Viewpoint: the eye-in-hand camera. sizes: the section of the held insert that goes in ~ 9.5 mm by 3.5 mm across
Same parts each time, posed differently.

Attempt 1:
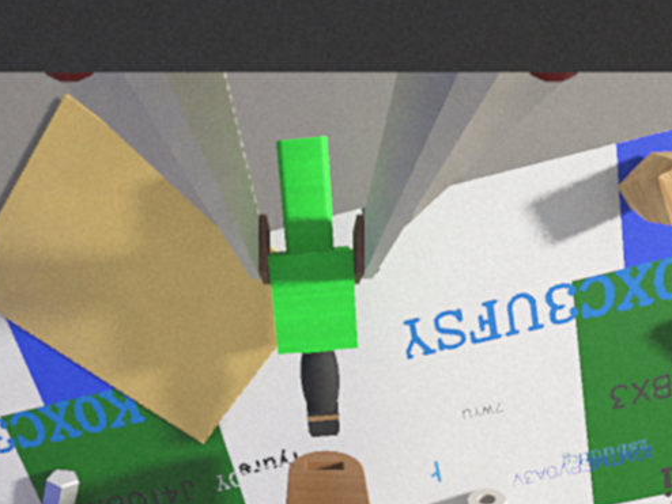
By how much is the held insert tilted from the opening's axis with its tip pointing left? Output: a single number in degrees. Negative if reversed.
-5

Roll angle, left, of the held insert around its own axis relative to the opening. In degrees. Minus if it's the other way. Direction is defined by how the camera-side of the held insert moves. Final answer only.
-1

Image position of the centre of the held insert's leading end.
(324, 434)

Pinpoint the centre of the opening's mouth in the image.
(325, 465)

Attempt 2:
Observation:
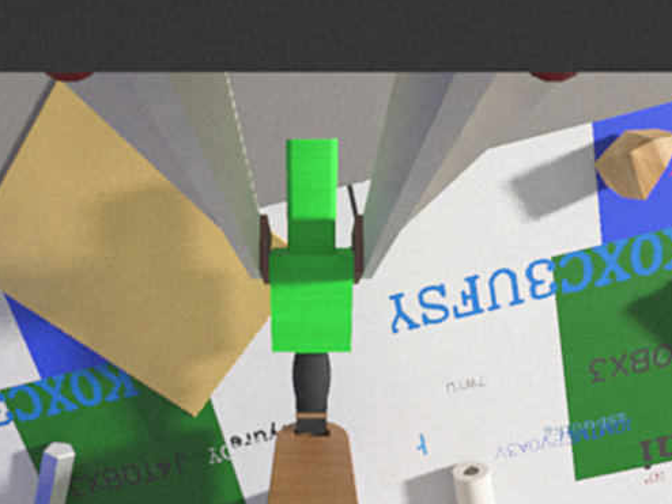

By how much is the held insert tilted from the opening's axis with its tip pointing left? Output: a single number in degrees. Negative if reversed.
0

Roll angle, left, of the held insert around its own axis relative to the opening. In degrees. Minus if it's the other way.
0

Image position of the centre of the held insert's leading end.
(311, 431)

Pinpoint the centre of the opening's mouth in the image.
(311, 432)

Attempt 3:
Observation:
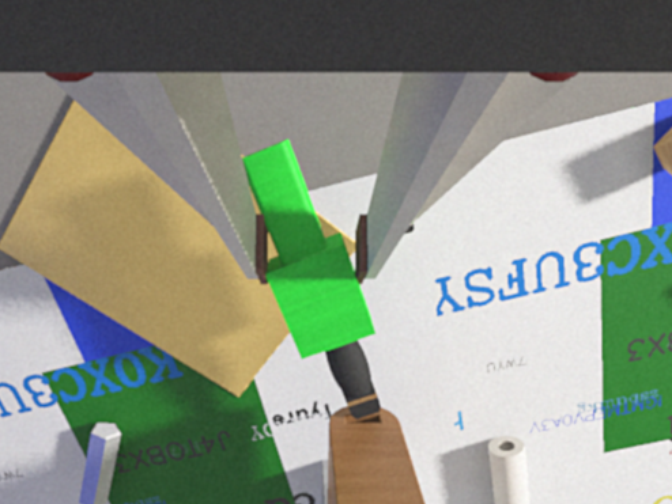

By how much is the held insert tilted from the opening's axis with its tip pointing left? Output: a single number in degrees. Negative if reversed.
-21

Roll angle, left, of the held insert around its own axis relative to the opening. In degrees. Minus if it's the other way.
1

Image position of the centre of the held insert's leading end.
(367, 413)

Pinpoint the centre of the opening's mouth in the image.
(362, 418)

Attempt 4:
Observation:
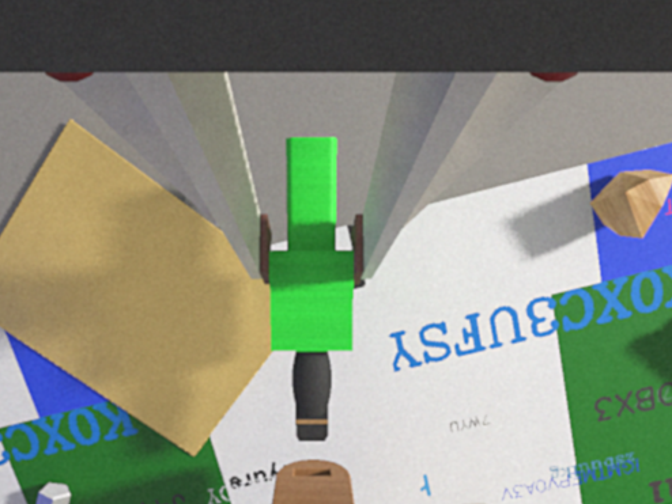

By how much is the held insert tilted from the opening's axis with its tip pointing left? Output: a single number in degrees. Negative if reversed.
0

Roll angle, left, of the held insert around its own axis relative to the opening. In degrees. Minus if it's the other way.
0

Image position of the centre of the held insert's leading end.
(312, 439)

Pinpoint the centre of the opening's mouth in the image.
(312, 471)

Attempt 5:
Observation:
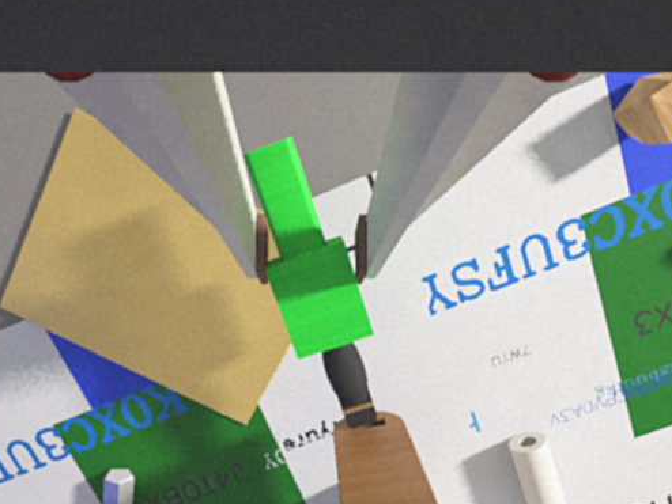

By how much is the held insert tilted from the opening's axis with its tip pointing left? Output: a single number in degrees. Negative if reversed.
-11

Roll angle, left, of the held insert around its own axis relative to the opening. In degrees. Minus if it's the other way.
0

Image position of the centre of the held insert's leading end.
(363, 423)

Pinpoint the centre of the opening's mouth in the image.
(366, 423)

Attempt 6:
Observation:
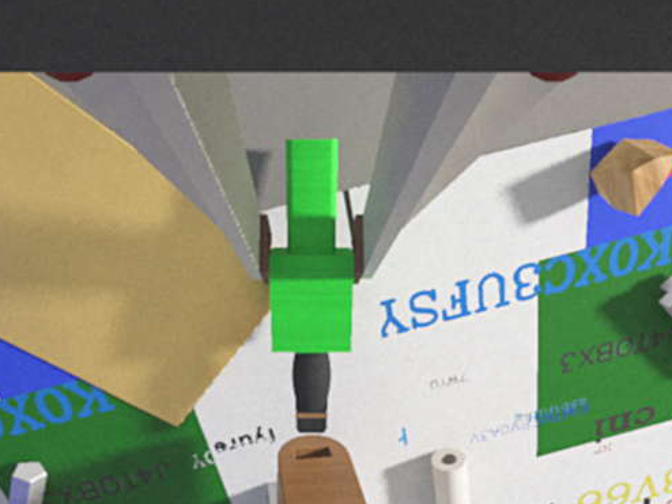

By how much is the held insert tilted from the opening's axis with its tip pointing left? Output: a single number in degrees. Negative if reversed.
-2

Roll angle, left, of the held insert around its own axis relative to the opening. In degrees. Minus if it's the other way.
9

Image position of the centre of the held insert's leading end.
(311, 431)

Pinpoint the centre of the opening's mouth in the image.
(312, 452)
